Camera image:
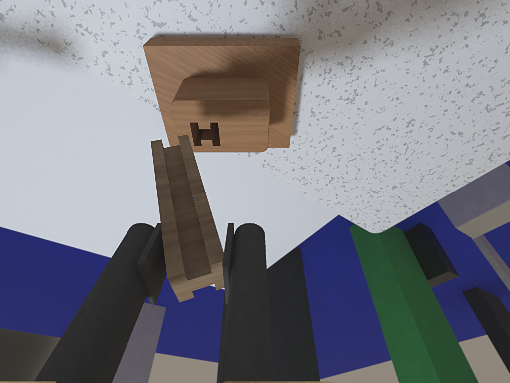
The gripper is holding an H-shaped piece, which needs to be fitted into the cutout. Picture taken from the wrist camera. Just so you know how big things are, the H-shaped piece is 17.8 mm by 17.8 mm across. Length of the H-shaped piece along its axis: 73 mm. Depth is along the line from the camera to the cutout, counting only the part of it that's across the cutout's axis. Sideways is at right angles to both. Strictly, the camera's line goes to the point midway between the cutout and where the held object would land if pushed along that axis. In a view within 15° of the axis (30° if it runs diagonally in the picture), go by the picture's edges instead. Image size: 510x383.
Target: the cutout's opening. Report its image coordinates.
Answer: [205, 134]

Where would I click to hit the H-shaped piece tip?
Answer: [173, 152]

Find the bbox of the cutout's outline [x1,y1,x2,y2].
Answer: [190, 122, 220, 146]

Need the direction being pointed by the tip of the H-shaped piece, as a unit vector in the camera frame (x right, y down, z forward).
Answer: [-0.33, -0.68, 0.66]

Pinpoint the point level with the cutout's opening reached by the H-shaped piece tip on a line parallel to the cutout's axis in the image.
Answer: [188, 113]

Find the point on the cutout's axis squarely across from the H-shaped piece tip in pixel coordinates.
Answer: [195, 175]

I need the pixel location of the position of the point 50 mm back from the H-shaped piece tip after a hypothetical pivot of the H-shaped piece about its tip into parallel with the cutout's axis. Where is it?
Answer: [143, 231]

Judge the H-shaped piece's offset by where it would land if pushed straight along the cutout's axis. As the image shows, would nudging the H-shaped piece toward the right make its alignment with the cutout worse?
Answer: No

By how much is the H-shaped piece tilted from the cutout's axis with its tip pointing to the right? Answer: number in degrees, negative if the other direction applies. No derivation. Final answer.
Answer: -18

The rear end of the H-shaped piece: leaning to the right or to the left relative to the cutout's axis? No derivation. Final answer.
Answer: right

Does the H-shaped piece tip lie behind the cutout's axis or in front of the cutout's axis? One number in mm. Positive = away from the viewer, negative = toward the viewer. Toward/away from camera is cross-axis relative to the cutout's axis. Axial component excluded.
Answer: -10.4

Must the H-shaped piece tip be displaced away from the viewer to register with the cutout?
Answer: yes
